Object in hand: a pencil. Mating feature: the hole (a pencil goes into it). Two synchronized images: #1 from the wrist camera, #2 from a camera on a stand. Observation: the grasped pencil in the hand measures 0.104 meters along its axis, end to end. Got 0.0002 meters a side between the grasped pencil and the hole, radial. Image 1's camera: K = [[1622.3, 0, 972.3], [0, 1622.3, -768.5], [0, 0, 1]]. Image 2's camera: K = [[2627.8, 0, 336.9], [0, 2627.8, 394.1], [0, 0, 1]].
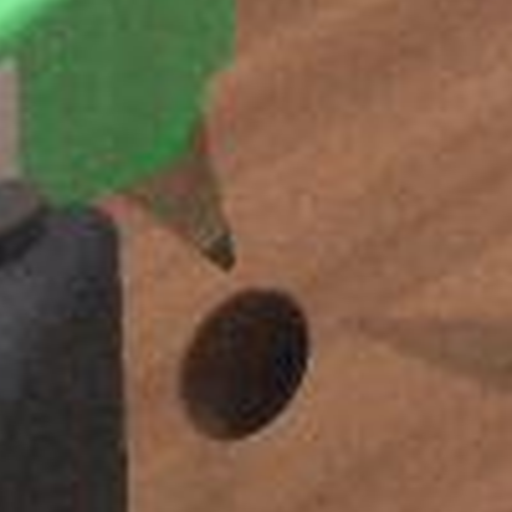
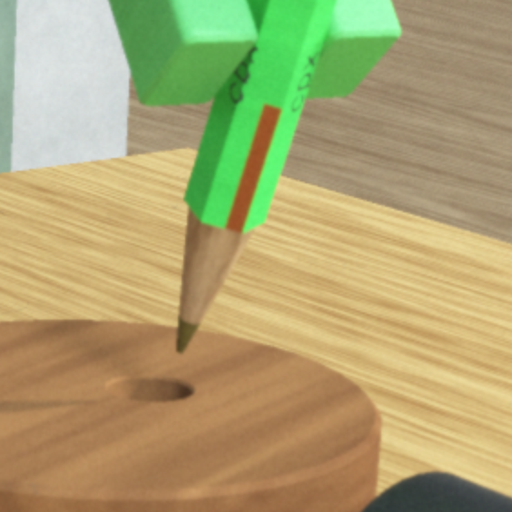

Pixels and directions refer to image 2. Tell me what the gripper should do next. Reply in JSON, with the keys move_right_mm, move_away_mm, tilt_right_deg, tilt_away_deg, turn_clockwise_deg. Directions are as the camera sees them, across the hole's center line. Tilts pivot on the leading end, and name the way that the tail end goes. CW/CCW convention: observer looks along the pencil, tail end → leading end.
{"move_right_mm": -3.3, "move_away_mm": 4.9, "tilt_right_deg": -12, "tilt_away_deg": 14, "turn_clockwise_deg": 0}
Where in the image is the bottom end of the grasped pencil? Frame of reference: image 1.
(229, 265)
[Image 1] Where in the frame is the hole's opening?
(244, 364)
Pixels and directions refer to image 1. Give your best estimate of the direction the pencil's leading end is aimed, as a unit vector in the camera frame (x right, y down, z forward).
[0.13, 0.86, 0.49]
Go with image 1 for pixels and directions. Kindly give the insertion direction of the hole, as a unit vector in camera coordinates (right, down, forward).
[0.05, 0.67, 0.74]
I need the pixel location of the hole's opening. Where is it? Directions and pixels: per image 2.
(150, 388)
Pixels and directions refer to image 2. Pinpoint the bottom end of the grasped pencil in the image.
(179, 351)
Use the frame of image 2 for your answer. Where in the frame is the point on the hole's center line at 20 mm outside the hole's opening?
(158, 226)
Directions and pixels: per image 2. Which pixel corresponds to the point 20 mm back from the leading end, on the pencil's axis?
(225, 205)
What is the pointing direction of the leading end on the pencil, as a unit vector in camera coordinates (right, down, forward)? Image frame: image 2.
[-0.29, 0.82, 0.49]
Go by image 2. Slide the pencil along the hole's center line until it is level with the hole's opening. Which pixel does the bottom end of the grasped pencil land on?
(176, 401)
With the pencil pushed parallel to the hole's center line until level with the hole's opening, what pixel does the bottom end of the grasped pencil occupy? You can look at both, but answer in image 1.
(259, 280)
